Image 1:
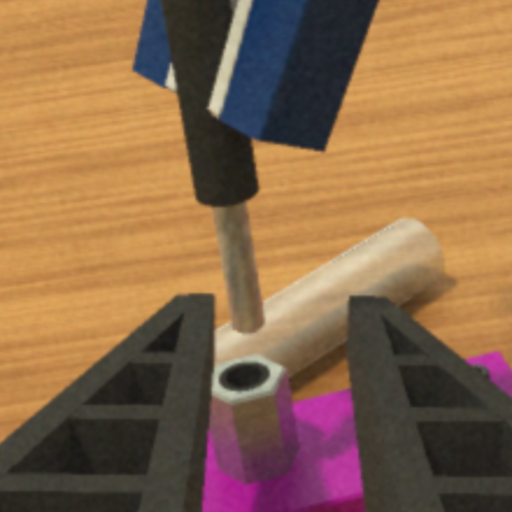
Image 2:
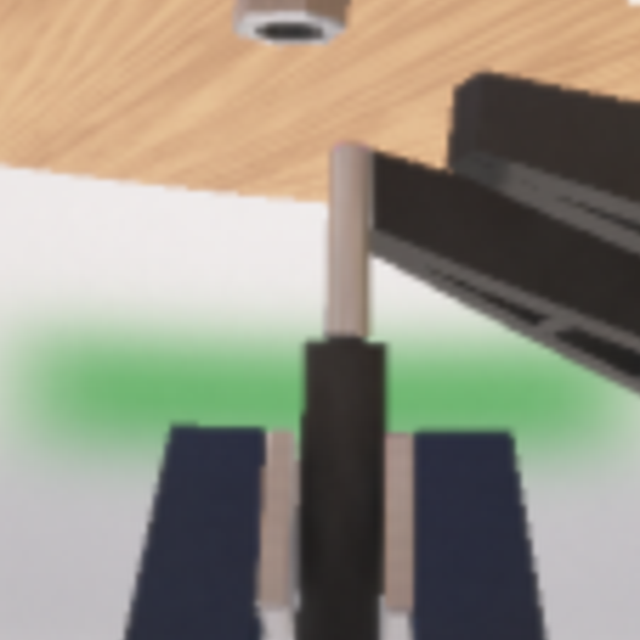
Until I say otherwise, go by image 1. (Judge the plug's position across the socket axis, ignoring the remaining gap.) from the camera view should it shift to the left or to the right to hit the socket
to the left

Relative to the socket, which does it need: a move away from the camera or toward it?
away

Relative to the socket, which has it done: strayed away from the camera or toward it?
toward
